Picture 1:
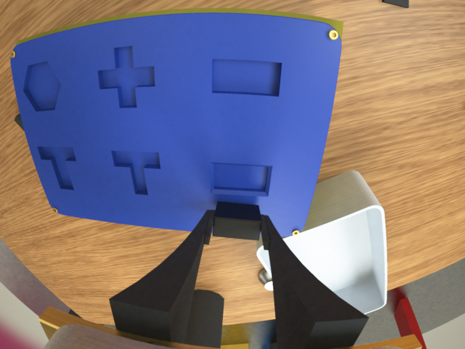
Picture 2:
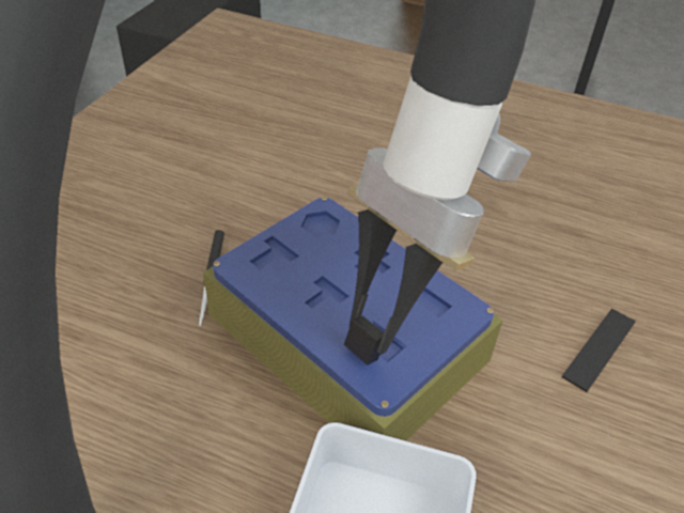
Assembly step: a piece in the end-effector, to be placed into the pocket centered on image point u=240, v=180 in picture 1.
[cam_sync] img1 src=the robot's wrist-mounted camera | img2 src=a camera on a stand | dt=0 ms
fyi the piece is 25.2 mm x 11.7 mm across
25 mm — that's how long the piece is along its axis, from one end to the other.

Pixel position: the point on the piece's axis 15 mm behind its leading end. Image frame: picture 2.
[365, 337]

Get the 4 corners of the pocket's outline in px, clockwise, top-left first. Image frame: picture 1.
[213, 165], [268, 168], [265, 193], [213, 191]

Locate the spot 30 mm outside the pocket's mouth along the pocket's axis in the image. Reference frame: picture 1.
[239, 214]

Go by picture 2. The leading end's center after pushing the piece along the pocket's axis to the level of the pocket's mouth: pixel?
[360, 355]

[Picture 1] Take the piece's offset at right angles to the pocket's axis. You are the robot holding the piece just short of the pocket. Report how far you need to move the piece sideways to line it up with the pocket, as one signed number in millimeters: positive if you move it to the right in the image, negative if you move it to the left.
+1.1 mm

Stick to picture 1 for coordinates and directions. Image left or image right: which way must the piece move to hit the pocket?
Image right

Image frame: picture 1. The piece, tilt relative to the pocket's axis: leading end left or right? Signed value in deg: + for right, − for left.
-1

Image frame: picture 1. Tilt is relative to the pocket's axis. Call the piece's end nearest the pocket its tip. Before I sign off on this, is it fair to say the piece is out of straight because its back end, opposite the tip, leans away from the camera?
No

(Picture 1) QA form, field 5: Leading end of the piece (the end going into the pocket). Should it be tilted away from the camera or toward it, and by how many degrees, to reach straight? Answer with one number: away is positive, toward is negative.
-17°

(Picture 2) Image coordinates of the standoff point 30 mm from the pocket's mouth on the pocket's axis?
[383, 314]

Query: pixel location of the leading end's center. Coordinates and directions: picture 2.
[360, 353]

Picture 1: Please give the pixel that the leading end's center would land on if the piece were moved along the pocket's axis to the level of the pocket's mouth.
[237, 208]

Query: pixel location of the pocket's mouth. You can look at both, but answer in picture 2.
[380, 340]

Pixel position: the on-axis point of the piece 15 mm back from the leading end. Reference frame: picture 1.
[237, 221]

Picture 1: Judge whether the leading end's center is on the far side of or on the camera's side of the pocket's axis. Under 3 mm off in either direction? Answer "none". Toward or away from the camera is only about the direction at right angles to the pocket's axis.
Far side

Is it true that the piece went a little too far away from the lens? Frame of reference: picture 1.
Yes

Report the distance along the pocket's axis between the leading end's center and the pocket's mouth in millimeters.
2.9 mm

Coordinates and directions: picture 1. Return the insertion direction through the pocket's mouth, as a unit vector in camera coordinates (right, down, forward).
[0.06, -0.52, 0.85]

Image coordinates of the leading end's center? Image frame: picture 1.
[237, 211]
